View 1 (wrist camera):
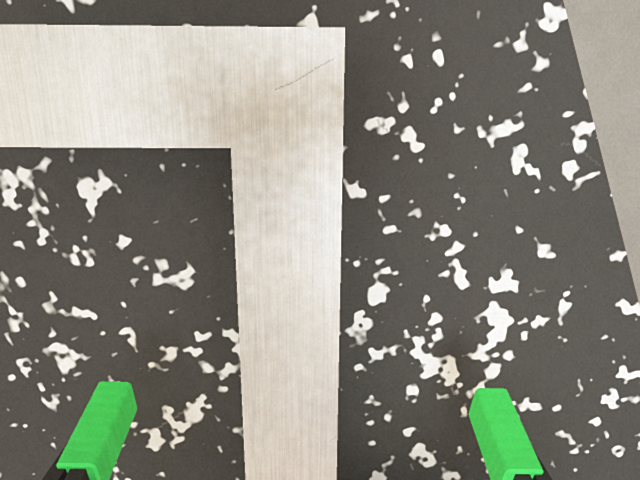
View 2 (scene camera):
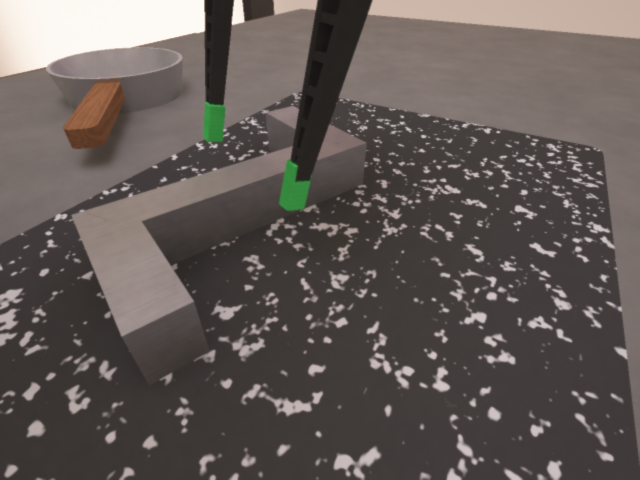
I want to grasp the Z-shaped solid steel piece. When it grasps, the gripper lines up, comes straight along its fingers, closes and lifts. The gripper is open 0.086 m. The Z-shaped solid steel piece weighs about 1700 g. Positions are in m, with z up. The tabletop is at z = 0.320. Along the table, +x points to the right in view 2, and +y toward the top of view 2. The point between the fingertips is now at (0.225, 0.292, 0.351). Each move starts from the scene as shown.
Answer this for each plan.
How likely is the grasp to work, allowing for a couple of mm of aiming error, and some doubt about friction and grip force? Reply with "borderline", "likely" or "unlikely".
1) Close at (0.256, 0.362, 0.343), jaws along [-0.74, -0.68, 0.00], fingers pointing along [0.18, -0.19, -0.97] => unlikely
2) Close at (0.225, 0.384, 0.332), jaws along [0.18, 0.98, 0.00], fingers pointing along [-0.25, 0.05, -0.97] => unlikely
